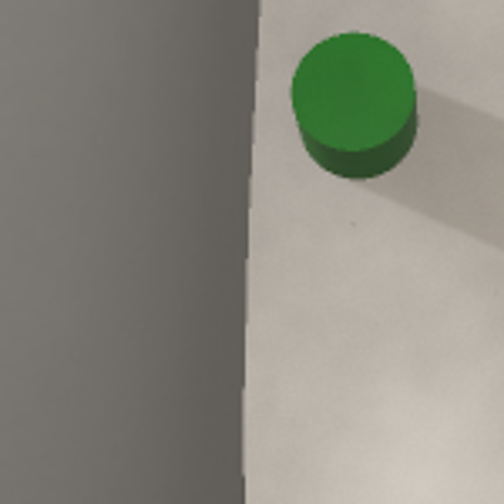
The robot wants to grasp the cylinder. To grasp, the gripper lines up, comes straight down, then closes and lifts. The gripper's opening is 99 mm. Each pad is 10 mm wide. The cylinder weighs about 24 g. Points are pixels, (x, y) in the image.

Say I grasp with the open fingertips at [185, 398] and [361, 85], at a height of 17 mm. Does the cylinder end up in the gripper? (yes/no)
no
